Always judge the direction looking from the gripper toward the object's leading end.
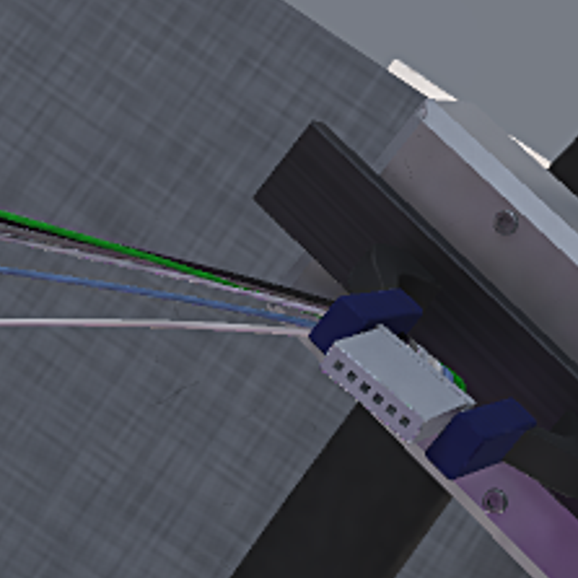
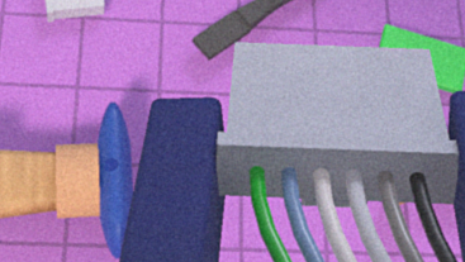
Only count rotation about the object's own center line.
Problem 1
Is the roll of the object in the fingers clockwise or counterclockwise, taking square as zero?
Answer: clockwise
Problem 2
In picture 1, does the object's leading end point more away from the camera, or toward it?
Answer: toward
